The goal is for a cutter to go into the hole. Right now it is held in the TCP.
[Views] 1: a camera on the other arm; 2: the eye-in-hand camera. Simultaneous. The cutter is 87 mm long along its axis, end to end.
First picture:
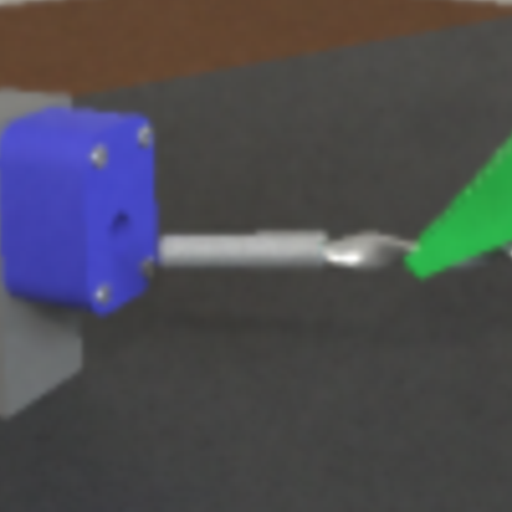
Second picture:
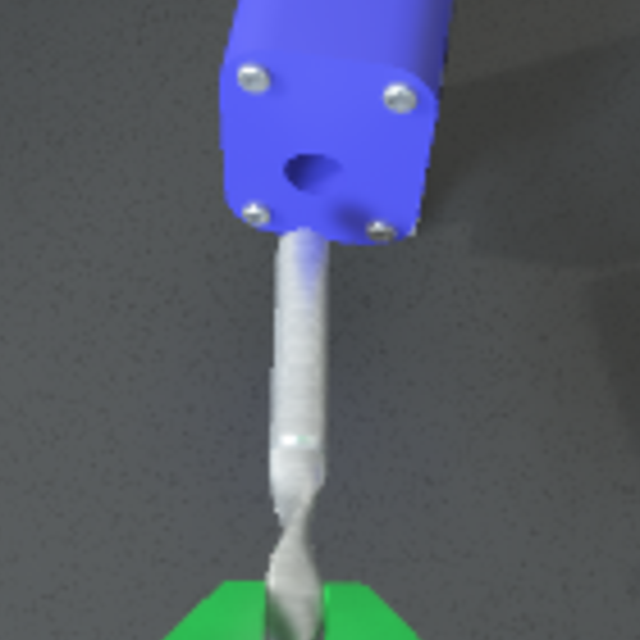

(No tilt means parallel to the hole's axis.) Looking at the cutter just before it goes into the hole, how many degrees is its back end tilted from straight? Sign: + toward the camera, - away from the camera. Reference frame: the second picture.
+7°
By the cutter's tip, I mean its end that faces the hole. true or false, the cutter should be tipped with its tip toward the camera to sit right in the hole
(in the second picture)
true
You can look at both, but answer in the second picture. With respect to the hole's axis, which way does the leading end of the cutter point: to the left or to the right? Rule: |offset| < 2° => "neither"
left
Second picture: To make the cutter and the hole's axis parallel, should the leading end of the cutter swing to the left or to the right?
right
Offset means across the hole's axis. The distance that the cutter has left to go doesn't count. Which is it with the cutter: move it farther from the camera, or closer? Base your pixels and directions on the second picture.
Move it closer to the camera, 2.9 mm.
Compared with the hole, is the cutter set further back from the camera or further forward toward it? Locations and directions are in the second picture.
Further back
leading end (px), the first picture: (163,252)
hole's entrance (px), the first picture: (120,234)
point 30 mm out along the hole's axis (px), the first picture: (234,251)
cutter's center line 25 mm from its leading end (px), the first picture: (265,252)
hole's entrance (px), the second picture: (316,174)
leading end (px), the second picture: (303,243)
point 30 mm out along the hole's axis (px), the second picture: (285,331)
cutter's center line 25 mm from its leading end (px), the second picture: (300,371)
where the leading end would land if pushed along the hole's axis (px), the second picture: (314,186)
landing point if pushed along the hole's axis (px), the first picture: (120,246)
